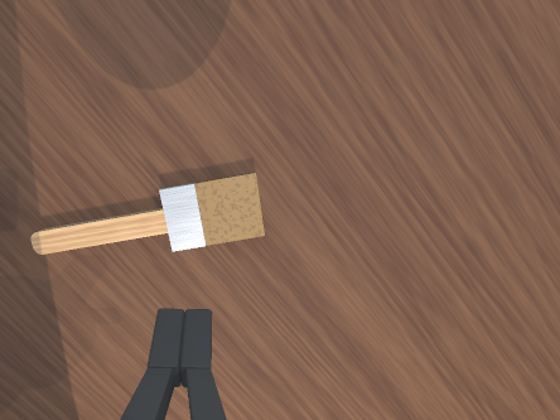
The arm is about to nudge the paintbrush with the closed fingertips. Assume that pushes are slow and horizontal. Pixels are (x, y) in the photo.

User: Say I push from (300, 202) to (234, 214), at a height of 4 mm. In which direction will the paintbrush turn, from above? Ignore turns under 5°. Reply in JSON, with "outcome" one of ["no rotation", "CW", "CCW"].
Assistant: {"outcome": "no rotation"}
